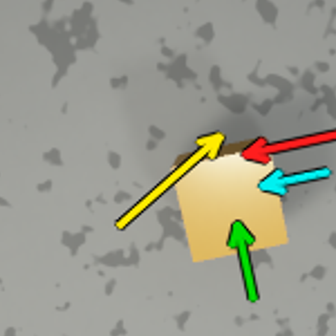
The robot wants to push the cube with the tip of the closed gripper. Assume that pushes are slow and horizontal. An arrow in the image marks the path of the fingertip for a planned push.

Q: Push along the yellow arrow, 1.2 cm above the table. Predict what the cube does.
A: It slides, and turns clockwise by about 50° (seen from above).
